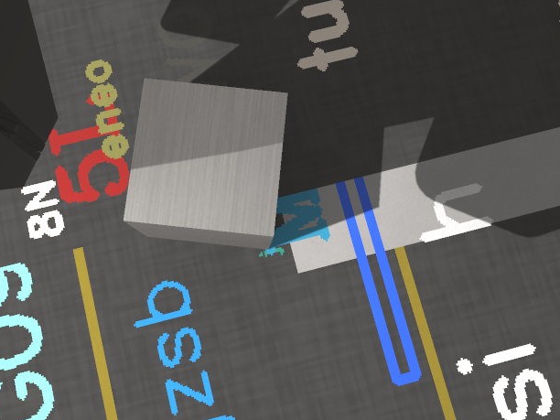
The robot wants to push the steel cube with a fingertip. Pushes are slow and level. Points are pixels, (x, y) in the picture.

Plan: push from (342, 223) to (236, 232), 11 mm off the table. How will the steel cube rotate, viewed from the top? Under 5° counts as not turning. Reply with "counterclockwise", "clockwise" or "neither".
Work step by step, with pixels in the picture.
In the picture, it goes mostly left.
The center of mass is at (211, 171). Projected to the push's height, it's at (212, 176).
The push's line passes below the center of mass.
Pushing left, below the center of mass, turns it clockwise.
Answer: clockwise
